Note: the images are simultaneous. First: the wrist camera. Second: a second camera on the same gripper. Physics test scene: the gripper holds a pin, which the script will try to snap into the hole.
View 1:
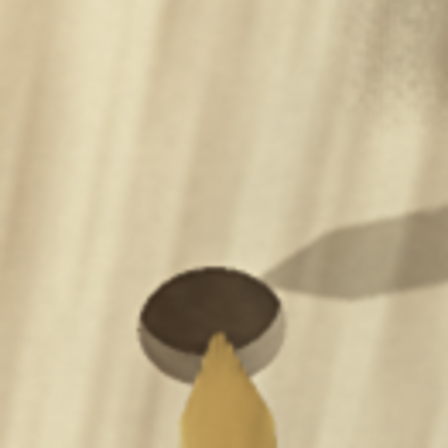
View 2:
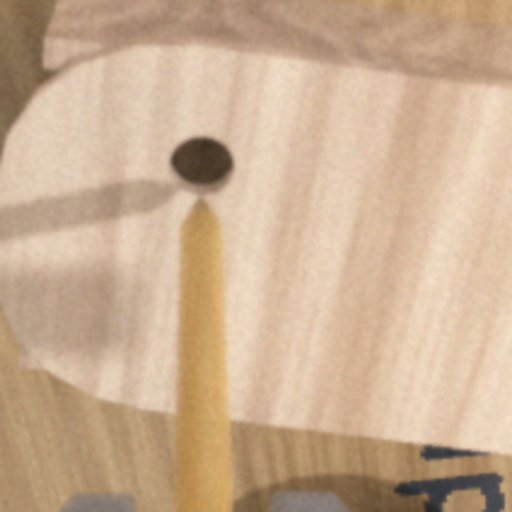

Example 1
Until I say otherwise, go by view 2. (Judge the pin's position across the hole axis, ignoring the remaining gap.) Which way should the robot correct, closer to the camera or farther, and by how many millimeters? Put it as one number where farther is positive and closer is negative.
-1.9 mm
